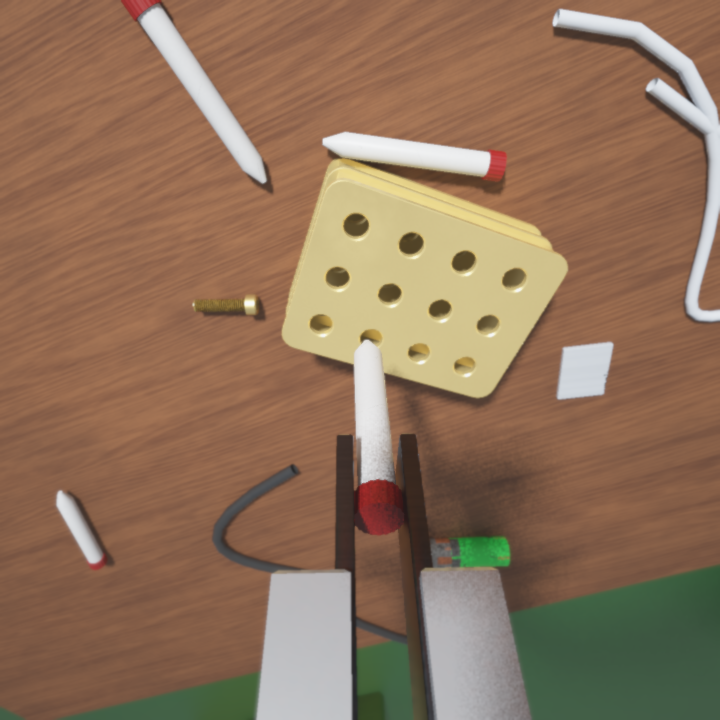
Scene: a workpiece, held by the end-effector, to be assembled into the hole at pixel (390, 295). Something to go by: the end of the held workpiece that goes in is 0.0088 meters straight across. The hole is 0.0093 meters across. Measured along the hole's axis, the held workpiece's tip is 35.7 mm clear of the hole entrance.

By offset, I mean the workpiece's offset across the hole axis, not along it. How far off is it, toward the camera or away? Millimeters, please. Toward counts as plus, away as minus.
+2.5 mm
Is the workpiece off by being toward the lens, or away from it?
Toward the lens, 2.5 mm.
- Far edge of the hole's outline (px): (391, 306)
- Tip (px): (367, 342)
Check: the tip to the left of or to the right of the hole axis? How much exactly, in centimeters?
1.01 cm left
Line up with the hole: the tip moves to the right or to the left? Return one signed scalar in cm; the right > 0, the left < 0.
1.01
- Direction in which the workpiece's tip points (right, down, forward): [-0.03, -0.57, 0.82]
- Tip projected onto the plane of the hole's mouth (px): (363, 292)
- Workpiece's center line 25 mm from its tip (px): (370, 389)
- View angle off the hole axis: 28°
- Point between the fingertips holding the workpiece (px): (374, 459)
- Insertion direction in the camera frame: [-0.03, -0.57, 0.82]
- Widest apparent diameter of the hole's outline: 24 px
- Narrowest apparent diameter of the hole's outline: 21 px
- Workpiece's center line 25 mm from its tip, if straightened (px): (370, 389)
